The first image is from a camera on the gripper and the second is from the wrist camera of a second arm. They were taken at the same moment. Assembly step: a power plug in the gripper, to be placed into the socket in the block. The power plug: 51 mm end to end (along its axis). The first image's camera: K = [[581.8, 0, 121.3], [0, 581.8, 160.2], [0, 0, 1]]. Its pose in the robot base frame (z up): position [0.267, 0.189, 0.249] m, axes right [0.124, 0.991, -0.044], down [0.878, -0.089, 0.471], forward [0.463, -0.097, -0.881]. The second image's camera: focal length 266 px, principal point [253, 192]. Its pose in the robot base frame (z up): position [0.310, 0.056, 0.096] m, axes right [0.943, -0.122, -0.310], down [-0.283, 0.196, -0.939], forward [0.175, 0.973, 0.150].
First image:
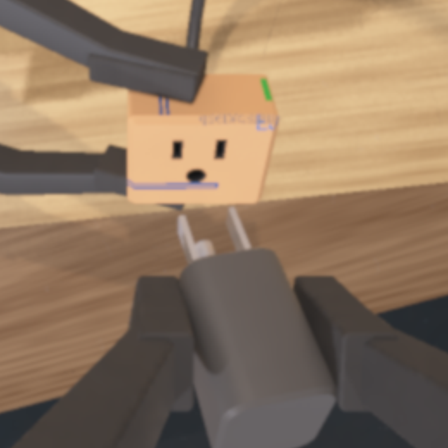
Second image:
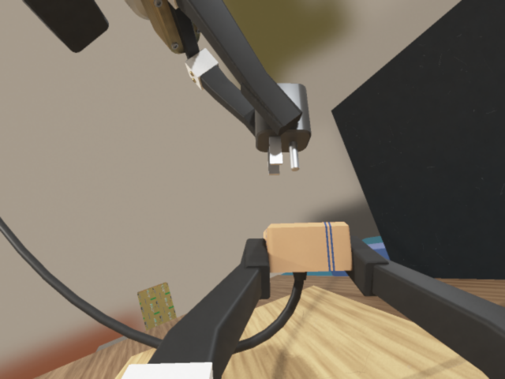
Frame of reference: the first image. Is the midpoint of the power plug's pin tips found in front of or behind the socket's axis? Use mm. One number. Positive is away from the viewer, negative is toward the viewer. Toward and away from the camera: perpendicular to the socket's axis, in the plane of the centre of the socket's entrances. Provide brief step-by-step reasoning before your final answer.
The first image: tip at [203, 230], socket at [197, 162]
The second image: tip at [284, 169], socket at [296, 225]
Let g be the gap along the axis, d the offset away from the first image's camera, and s the offset to the right in the first image
s ≈ -0.5 mm
In the first image it looks 17.8 mm out along the axis: 0.71 g + 0.71 d = 17.8
In the second image it looks 30.7 mm out along the axis: 1.0 g - 0.02 d - 0.06 s = 30.7
Solving: g = 30.6 mm, d = -5.5 mm
Answer: -5.5

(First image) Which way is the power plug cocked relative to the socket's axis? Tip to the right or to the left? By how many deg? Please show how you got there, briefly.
Tip at [203, 230]
50 mm back along its center line: [272, 426]
If it were straight, that would be at [227, 429]
The difference has a component of 45.8 px to the right
At about 5.11 px/mm, that's 45.8 / 5.11 = 9.0 mm
Its back end leans asin(9.0 / 50) = 10° that way, so its tip points to the left
Answer: Left, 10°

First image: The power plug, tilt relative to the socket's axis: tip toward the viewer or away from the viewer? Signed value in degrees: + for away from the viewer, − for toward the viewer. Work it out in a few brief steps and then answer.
If it were straight, the power plug would be seen about 52° from end-on
It's seen about 55° from end-on
Its back end leans 55 - 52 = 3° away from the viewer, so its tip points toward the viewer
Answer: -3

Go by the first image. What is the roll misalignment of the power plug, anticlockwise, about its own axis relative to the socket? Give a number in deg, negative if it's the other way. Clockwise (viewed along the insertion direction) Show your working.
Across its tip, its midline runs from [177, 235] to [230, 226]
Matched to the socket, that would run from [177, 234] to [230, 226]
So it's rolled about 1° anticlockwise
Answer: 1
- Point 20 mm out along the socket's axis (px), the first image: [203, 212]
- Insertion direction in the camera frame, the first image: [0.01, -0.70, 0.71]
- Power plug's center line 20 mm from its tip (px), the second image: [282, 138]
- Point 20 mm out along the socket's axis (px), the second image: [294, 189]
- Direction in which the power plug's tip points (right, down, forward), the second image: [0.02, 0.93, -0.37]
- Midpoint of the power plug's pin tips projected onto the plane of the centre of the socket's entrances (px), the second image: [287, 226]
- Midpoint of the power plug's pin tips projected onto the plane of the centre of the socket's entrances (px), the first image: [194, 149]

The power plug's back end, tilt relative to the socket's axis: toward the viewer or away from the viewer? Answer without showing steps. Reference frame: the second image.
Away

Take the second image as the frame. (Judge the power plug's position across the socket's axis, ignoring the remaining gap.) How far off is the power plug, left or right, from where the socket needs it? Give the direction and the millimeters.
5.0 mm left

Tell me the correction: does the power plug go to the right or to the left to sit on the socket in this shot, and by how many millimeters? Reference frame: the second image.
To the right, 5.0 millimeters
